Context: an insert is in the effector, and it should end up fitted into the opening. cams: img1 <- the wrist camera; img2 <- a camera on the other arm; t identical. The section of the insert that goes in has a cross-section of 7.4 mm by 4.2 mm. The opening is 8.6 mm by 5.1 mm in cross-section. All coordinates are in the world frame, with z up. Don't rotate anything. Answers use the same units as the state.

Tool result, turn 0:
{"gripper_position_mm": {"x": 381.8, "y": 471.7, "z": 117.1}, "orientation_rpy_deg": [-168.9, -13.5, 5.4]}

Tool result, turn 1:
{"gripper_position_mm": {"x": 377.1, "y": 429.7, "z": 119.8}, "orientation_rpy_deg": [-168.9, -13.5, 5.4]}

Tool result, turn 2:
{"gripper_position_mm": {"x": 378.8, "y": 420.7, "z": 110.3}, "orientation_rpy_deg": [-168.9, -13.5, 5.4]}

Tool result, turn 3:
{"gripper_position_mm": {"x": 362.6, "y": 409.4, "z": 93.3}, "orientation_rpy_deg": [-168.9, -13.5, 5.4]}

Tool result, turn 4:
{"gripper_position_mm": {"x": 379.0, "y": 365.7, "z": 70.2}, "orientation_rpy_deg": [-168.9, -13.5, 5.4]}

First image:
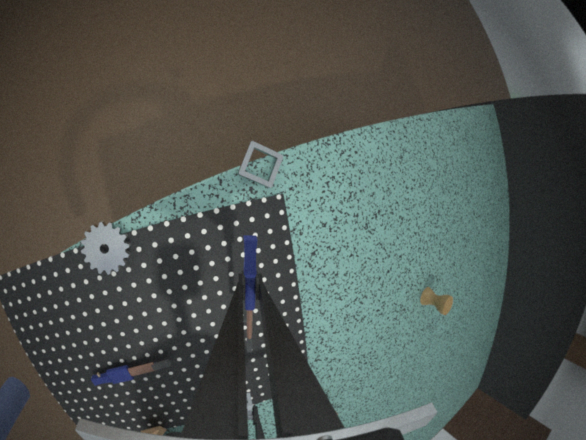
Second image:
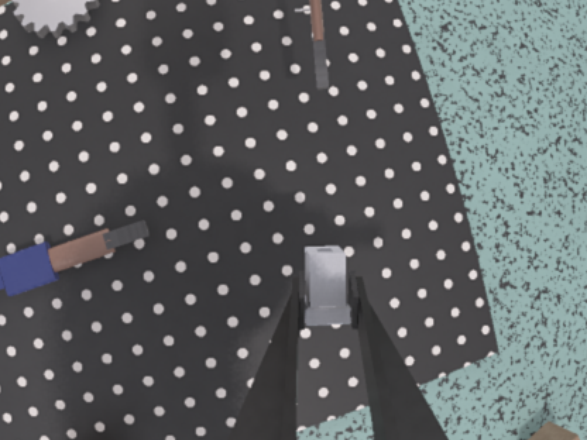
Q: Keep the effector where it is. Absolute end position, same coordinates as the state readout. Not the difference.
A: {"x": 379.0, "y": 365.7, "z": 70.2}

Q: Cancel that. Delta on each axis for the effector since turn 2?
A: {"x": 0.2, "y": -55.0, "z": -40.1}
